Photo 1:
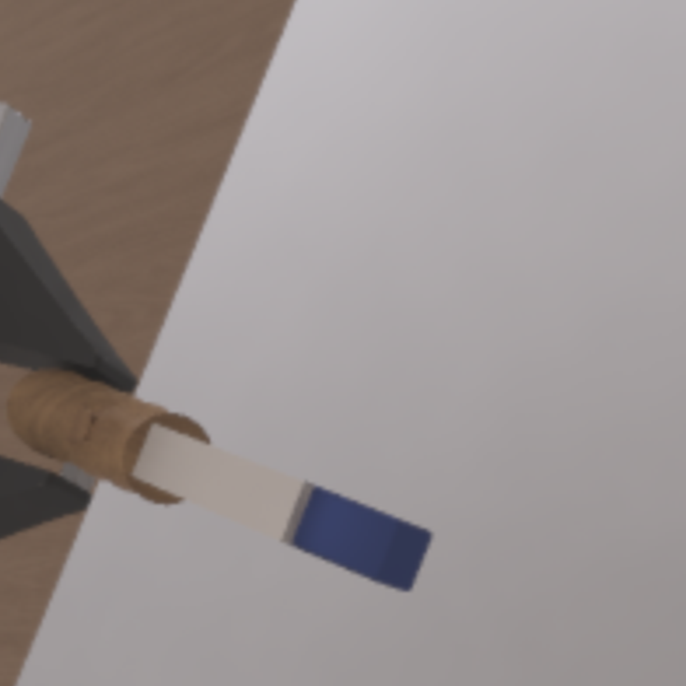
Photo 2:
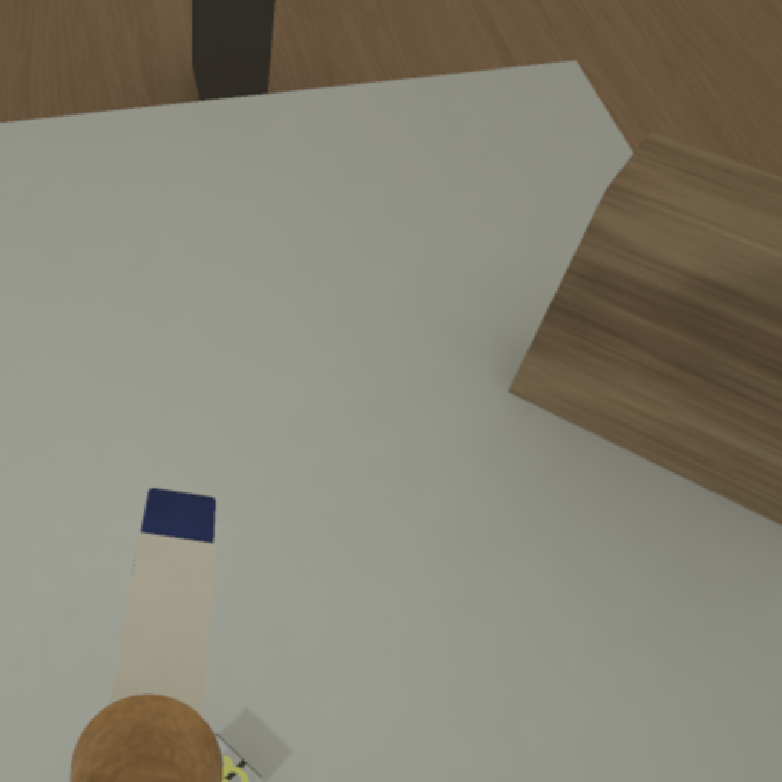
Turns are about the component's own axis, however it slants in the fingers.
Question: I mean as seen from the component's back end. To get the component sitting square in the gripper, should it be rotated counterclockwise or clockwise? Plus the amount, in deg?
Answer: 7 degrees counterclockwise

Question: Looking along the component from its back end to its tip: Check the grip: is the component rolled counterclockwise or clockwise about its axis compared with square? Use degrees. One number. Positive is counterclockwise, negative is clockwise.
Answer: -7

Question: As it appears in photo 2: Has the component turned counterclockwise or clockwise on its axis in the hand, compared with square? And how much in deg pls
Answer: 7 degrees clockwise
